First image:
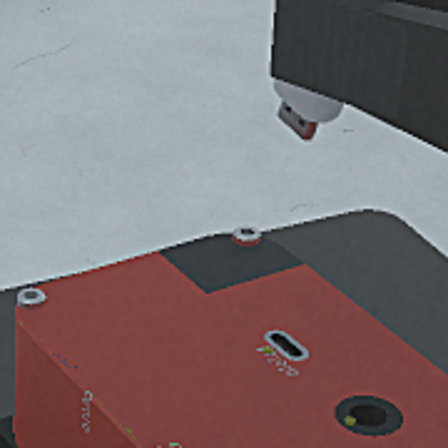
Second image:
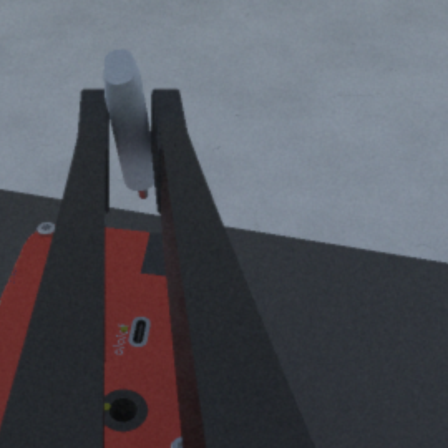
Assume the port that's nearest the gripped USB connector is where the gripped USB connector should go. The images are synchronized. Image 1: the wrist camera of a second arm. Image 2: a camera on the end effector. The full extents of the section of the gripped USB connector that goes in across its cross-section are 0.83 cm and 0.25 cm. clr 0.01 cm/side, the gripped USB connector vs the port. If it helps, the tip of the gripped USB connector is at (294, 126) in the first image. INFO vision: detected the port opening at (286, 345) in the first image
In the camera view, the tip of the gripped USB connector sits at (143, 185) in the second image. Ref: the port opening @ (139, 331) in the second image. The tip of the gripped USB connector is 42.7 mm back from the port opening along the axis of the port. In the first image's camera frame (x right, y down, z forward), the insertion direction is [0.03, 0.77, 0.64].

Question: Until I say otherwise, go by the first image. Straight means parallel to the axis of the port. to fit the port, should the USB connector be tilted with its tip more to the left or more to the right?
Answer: right
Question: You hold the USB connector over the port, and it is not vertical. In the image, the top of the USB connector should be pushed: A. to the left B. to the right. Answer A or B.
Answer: A
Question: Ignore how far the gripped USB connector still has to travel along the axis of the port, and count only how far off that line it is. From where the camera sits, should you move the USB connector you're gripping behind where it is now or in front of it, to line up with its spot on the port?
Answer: In front
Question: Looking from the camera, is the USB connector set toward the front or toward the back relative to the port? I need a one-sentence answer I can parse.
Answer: It is set toward the back.
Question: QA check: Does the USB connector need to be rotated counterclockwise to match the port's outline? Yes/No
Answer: No
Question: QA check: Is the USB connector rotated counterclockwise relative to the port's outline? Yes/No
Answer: Yes
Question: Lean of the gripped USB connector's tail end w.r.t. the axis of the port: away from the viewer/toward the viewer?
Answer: Toward
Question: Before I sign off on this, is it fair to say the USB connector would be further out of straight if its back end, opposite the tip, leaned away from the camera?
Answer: No
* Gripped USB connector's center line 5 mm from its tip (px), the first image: (302, 106)
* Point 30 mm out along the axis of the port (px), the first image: (305, 206)
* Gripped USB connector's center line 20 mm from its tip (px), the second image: (133, 137)
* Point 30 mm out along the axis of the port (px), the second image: (138, 242)
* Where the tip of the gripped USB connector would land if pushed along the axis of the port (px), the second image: (144, 314)
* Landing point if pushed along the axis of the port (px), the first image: (268, 328)
